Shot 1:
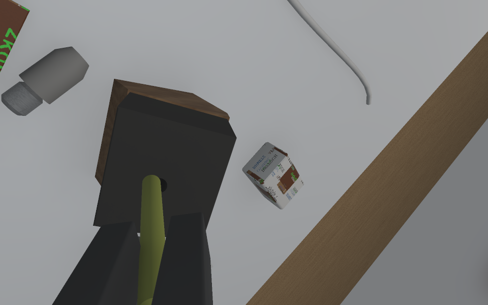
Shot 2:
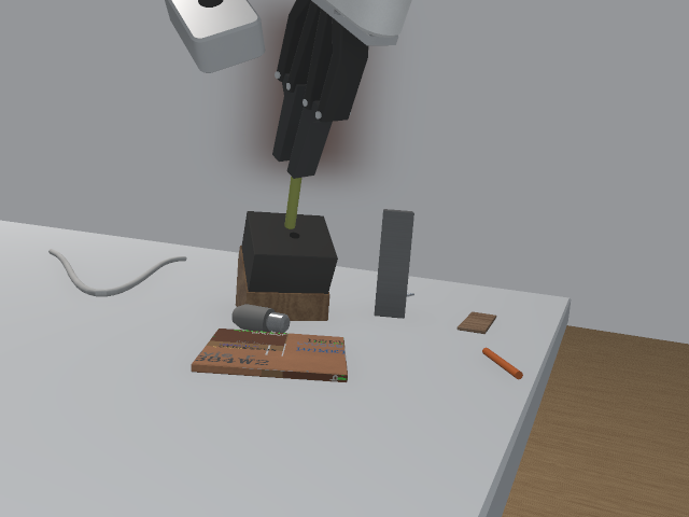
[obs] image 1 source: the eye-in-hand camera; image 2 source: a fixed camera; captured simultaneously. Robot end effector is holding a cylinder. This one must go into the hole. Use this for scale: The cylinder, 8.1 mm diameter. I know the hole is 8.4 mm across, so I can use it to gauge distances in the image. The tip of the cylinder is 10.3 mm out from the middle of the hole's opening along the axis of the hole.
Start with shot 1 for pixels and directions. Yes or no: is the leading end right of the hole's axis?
no
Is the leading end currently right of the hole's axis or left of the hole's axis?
left
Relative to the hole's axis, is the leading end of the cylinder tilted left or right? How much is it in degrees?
left, 5.4 deg
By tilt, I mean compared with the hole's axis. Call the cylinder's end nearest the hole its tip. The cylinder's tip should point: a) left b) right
b
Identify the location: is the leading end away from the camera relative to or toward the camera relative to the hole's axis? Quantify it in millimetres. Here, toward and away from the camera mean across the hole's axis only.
toward, 7 mm
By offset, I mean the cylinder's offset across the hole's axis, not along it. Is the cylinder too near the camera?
Yes
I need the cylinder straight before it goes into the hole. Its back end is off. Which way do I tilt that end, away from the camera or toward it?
Away from the camera.
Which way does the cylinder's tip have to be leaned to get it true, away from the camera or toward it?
Toward
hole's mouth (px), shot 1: [158, 185]
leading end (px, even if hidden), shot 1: [151, 181]
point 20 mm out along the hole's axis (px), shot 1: [155, 206]
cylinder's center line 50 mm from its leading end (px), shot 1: [152, 248]
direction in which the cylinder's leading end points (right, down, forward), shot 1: [-0.28, -0.34, 0.90]
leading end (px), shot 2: [289, 227]
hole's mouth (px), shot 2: [294, 235]
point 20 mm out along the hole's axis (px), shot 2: [299, 214]
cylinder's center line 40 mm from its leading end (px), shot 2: [296, 180]
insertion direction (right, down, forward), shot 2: [-0.22, 0.78, 0.58]
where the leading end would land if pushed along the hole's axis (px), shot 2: [287, 238]
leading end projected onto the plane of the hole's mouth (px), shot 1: [153, 172]
